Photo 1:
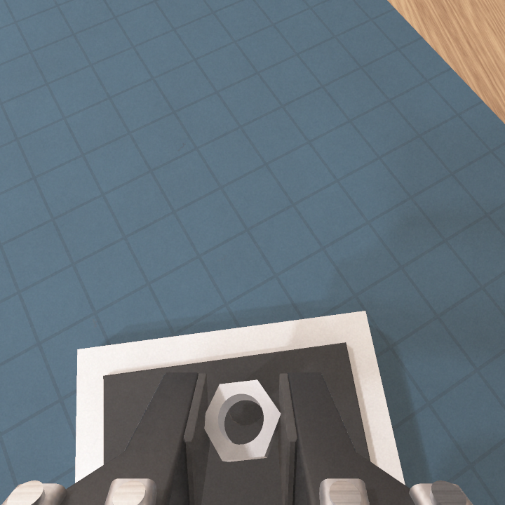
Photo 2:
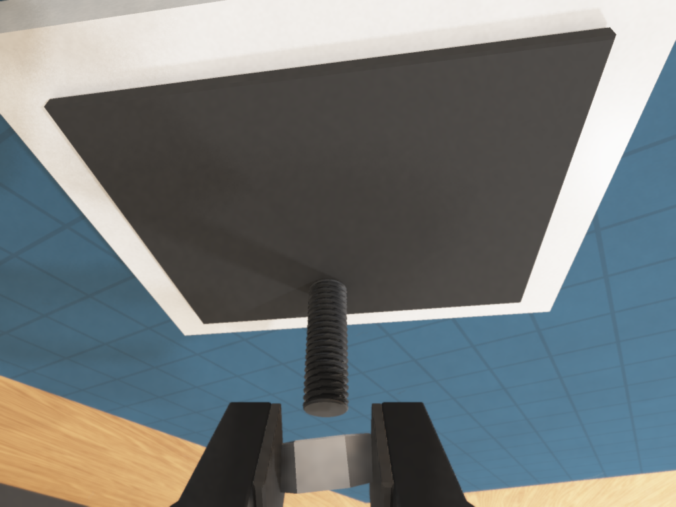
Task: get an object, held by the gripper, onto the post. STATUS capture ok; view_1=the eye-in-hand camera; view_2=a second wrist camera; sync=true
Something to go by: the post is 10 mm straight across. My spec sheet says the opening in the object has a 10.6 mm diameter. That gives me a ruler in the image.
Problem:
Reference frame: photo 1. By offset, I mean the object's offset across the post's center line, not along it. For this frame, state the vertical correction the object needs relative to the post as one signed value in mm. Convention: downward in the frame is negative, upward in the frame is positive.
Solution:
+2.9 mm
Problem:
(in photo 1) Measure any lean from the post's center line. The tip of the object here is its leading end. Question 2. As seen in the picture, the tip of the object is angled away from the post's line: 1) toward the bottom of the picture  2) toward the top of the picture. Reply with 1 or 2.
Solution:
1
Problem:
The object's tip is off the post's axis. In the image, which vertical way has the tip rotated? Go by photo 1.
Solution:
Down
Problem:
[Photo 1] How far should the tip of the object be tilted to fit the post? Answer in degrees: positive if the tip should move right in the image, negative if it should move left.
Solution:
-6°
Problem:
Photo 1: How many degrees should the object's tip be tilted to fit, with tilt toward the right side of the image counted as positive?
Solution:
-6°
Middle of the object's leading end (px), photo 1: [245, 422]
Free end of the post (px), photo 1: [245, 406]
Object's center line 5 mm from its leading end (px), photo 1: [242, 420]
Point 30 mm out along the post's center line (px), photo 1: [242, 425]
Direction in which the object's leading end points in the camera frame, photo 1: [0.11, 0.53, 0.84]
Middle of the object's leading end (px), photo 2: [324, 438]
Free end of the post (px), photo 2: [325, 409]
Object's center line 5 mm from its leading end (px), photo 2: [326, 466]
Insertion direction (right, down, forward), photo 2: [0.00, -0.77, 0.63]
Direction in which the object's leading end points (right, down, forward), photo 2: [-0.11, -0.91, 0.41]
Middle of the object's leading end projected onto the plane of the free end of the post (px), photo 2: [324, 404]
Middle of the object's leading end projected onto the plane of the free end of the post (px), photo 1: [245, 418]
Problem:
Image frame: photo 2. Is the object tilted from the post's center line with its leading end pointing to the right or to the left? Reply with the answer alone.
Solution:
Left
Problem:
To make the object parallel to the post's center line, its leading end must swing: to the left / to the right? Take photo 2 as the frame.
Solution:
Right
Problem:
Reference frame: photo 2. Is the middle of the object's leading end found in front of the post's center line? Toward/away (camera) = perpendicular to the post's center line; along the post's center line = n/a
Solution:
Yes
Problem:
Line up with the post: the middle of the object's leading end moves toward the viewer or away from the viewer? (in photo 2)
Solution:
Away
